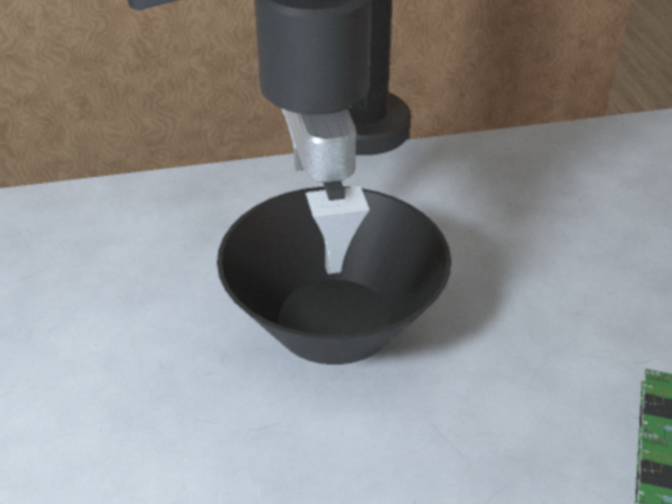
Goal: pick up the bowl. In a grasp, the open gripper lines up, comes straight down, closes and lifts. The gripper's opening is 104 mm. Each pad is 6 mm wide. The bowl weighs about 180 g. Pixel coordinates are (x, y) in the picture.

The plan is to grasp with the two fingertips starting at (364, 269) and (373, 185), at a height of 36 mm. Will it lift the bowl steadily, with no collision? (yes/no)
no
